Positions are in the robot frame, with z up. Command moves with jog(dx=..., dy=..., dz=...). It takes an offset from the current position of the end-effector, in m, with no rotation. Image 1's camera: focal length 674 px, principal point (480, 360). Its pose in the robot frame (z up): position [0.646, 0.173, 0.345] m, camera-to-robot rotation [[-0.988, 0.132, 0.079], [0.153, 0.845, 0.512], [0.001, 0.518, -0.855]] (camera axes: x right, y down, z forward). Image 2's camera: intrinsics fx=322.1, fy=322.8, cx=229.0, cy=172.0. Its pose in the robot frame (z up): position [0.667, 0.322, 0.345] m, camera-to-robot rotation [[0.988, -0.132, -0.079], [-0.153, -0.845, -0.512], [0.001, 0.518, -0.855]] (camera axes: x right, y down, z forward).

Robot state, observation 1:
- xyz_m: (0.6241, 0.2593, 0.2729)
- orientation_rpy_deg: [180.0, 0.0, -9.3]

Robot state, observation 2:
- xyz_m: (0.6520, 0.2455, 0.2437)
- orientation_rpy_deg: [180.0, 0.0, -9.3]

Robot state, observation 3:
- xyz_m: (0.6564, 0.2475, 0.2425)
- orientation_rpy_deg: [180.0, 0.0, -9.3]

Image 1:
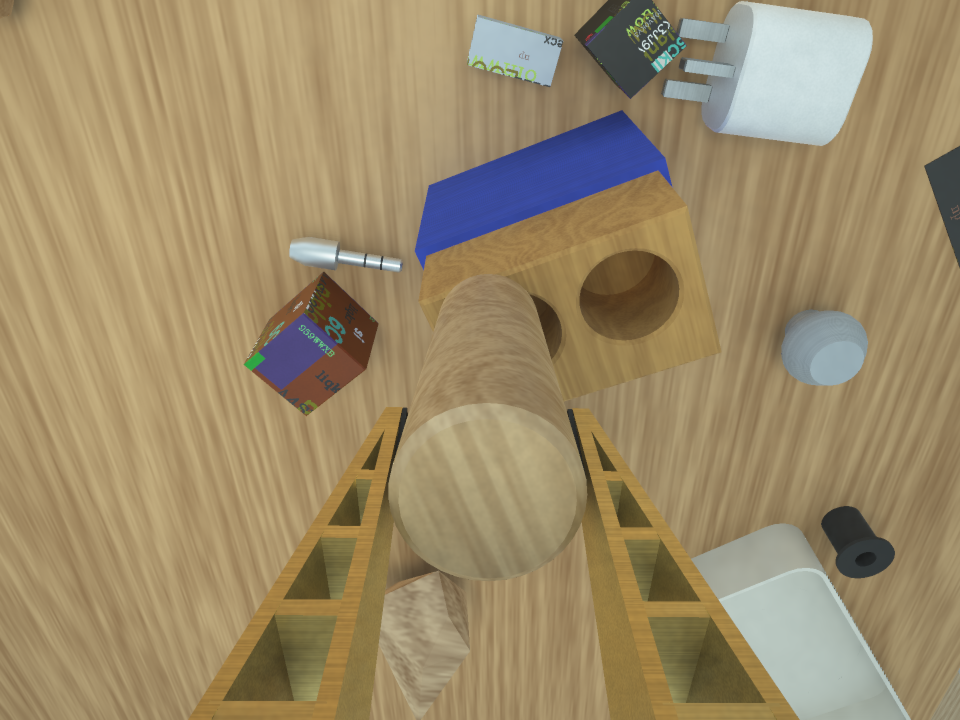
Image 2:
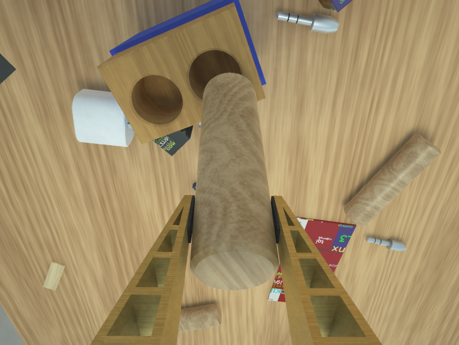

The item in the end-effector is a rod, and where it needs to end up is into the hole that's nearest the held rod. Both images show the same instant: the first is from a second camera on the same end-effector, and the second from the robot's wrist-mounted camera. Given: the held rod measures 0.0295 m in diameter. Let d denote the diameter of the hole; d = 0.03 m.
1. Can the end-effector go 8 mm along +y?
jog(dx=0.0000, dy=0.0080, dz=0.0000)
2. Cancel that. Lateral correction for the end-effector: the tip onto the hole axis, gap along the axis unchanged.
jog(dx=-0.0067, dy=0.0093, dz=0.0000)
